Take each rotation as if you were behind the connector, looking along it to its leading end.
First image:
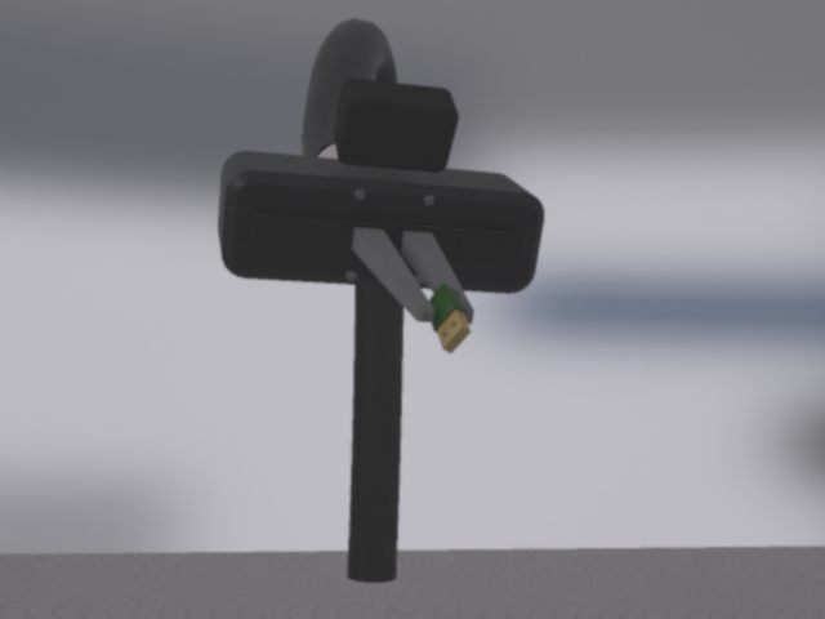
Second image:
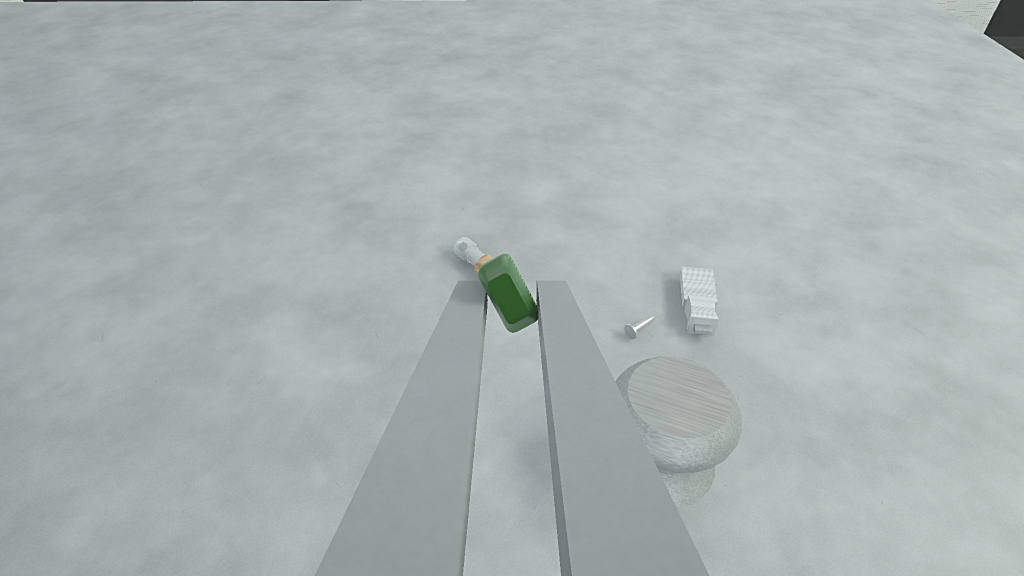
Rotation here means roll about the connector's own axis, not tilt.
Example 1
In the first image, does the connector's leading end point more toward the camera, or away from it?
toward
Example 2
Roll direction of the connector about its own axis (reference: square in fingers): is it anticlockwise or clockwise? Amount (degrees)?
28° anticlockwise
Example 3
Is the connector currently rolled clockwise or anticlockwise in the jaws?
anticlockwise
